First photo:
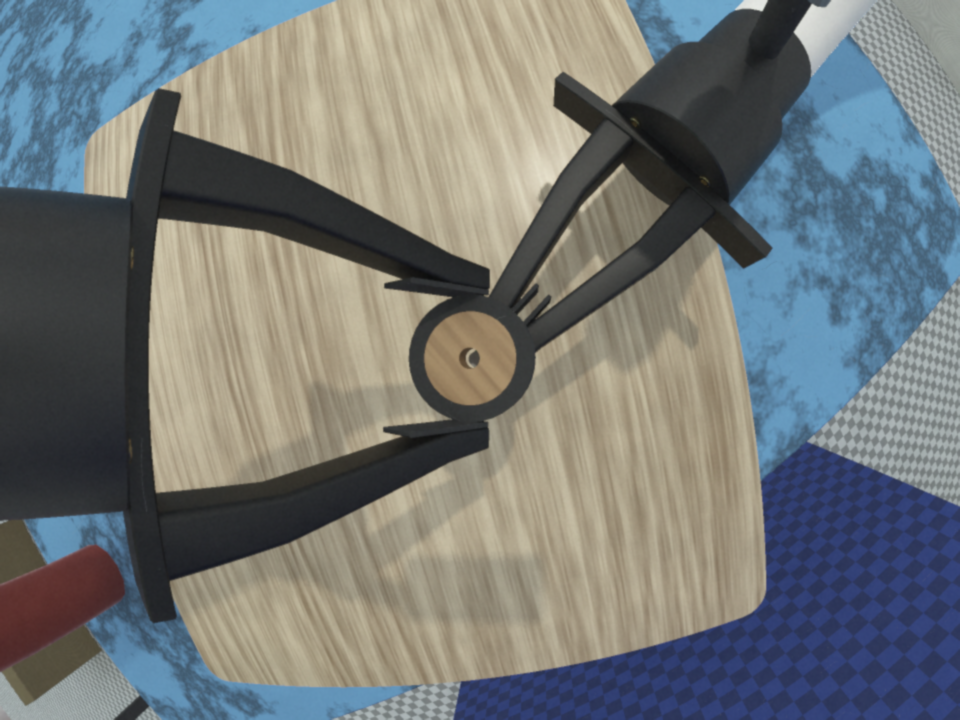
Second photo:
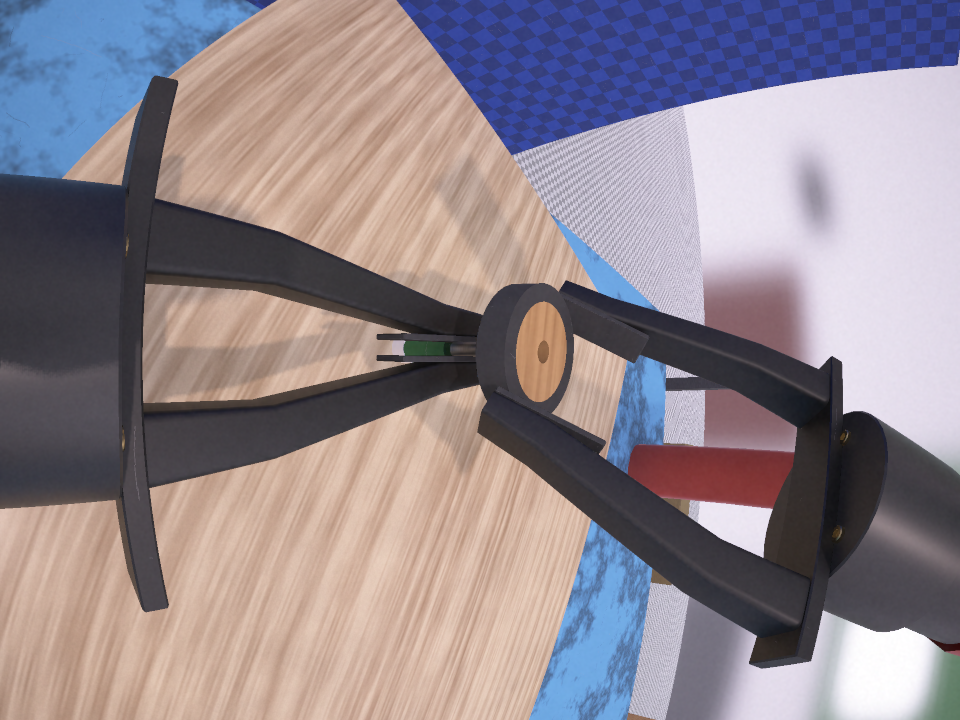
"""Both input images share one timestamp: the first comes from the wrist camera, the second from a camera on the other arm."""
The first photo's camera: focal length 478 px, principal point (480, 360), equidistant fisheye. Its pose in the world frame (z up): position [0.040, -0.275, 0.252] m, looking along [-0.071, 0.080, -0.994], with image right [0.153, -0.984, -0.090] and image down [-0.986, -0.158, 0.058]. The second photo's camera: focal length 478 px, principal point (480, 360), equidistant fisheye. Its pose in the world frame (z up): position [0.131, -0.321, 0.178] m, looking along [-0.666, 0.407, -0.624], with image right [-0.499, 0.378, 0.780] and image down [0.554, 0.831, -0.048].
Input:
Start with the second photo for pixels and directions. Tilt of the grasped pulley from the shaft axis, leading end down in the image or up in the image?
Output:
up

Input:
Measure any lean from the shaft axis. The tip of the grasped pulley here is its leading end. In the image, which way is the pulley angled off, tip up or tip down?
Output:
Tip up

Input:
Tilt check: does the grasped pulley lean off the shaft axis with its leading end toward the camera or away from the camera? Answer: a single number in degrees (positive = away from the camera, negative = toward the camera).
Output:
-2.1

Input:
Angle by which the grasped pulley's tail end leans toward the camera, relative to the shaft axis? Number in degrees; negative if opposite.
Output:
-2.1
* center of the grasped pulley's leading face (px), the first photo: (475, 358)
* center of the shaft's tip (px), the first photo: (476, 359)
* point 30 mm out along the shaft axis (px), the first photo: (460, 358)
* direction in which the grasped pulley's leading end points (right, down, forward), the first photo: [0.19, 0.00, 0.98]
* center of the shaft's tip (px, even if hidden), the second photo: (509, 350)
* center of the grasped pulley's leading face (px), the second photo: (514, 350)
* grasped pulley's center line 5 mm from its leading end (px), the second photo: (528, 351)
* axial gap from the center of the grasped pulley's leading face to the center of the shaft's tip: 2.3 mm
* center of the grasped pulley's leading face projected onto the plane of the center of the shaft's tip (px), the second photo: (508, 350)
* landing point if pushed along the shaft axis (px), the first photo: (476, 358)
